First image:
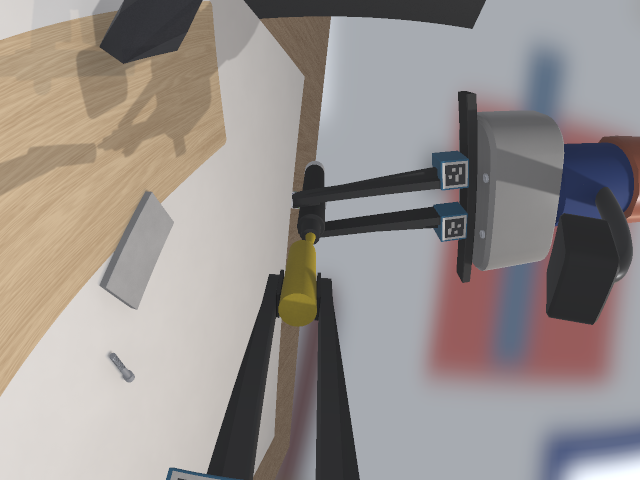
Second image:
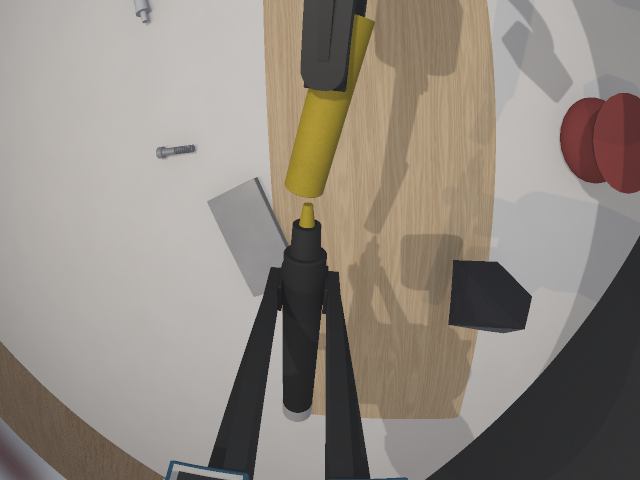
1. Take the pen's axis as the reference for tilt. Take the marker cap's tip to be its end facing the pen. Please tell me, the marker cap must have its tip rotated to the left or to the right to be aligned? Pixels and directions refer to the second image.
To the right.

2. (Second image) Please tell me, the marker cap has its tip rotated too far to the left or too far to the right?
Too far to the left.

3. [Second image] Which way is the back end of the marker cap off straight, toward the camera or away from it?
Toward the camera, by 3.5°.

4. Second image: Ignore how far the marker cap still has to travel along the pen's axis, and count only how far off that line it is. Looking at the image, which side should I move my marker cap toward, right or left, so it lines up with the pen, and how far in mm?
Right, 1.8 mm

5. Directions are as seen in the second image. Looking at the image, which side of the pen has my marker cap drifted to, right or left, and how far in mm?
Left, 1.8 mm

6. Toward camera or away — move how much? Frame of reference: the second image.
4.0 mm toward the camera.

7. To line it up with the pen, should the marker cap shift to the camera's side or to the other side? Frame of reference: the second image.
the camera's side
